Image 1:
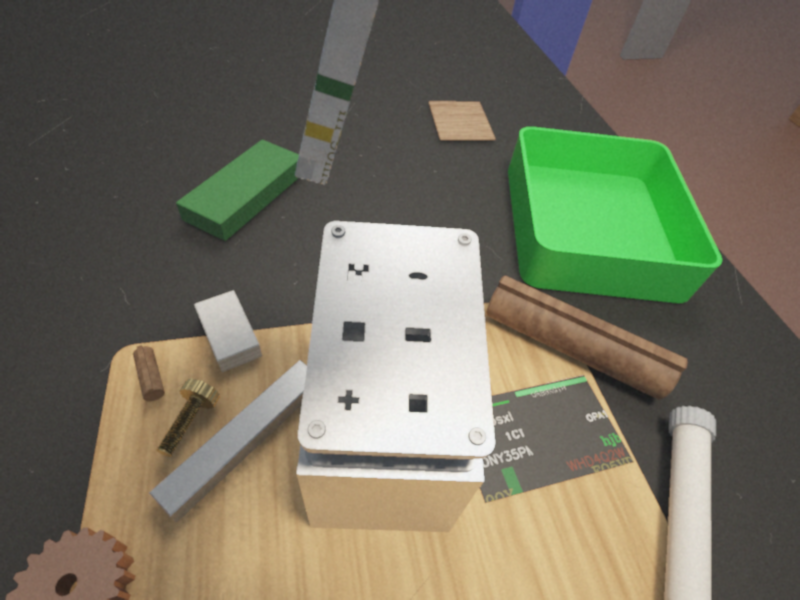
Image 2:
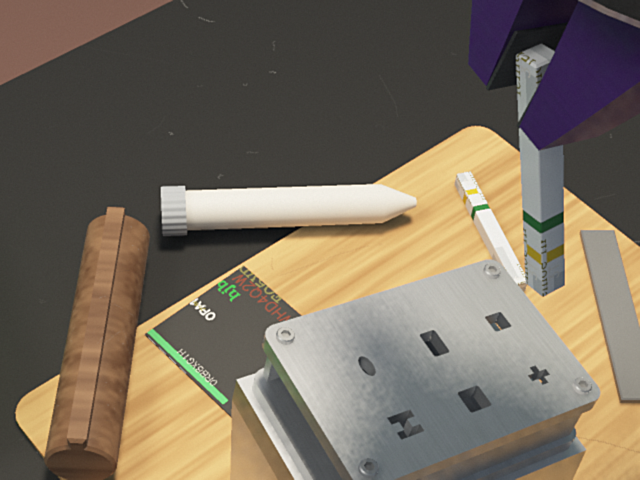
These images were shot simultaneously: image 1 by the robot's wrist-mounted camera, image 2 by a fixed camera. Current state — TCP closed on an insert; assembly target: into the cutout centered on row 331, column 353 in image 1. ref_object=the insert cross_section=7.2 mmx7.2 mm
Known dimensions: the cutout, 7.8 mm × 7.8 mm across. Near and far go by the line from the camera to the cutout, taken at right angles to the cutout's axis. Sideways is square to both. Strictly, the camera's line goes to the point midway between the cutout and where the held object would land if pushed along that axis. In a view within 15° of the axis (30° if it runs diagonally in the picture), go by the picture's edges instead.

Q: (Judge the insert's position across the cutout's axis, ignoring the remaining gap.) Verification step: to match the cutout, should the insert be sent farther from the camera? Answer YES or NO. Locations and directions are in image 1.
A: NO
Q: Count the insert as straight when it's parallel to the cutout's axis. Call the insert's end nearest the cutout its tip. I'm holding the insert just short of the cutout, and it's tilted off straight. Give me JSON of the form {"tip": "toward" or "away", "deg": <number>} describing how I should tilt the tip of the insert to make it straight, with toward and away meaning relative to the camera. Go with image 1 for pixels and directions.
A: {"tip": "away", "deg": 11}
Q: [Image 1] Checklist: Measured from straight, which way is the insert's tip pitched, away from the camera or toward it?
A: The tip is pitched 11° toward the camera.
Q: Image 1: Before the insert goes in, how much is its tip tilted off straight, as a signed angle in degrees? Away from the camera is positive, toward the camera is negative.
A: -11°
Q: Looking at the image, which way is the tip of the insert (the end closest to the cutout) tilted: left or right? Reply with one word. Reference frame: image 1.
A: left
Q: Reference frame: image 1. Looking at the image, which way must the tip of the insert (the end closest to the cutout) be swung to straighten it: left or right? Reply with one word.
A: right
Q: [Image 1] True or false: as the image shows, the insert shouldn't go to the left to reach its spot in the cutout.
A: True
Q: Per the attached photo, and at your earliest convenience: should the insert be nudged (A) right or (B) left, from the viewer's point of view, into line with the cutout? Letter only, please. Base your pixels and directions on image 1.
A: A
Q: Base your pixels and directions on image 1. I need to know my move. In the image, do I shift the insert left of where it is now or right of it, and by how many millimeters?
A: Right of it, 9.0 mm
